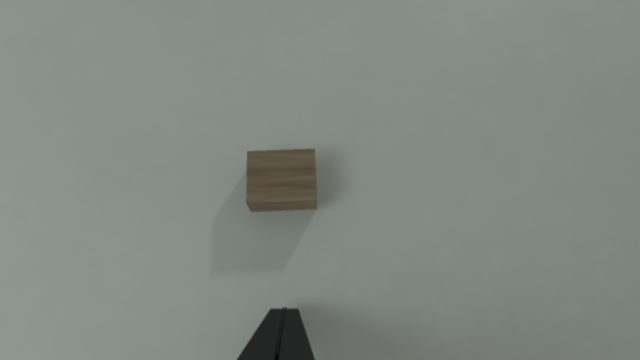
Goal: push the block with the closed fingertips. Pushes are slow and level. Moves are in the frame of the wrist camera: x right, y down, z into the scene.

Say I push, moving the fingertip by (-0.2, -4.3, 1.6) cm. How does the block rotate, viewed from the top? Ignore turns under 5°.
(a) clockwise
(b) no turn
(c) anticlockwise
b
